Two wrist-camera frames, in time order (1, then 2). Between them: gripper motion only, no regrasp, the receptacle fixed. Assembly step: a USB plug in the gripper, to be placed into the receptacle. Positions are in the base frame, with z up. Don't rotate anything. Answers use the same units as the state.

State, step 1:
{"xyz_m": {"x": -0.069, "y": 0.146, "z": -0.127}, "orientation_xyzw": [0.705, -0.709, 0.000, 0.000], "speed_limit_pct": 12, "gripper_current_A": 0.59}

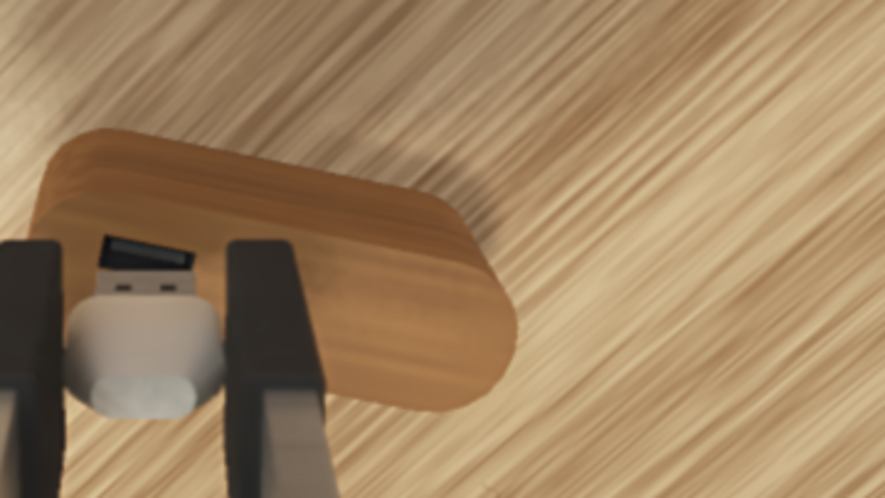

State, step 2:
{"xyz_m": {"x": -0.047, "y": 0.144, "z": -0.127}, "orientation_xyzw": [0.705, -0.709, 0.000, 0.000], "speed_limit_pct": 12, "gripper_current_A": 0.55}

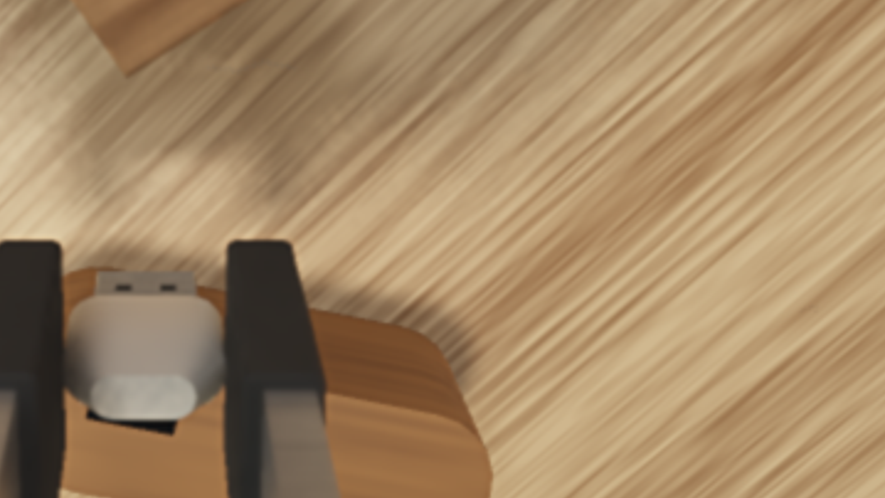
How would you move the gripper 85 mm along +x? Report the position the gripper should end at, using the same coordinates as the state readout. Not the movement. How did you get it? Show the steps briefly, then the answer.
Now at {"x": -0.047, "y": 0.144, "z": -0.127}
Move by {"x": 0.085, "y": 0.000, "z": 0.000}
x: -0.047 + 0.085 = 0.038
y: 0.144 + 0.000 = 0.144
z: -0.127 + 0.000 = -0.127
Answer: {"x": 0.038, "y": 0.144, "z": -0.127}

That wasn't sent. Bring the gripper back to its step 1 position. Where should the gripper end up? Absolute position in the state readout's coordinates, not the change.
{"x": -0.069, "y": 0.146, "z": -0.127}

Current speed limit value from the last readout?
12%
